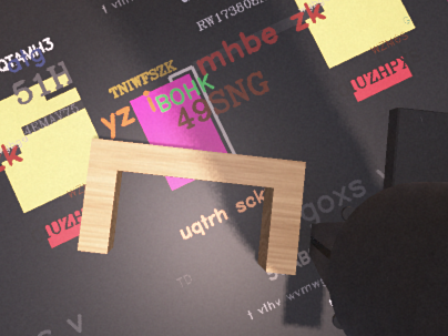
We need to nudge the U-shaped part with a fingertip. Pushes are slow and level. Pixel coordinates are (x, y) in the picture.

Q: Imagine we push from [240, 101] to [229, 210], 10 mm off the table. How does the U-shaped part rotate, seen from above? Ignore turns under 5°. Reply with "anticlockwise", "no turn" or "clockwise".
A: clockwise

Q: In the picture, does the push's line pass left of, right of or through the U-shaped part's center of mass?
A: Right of it
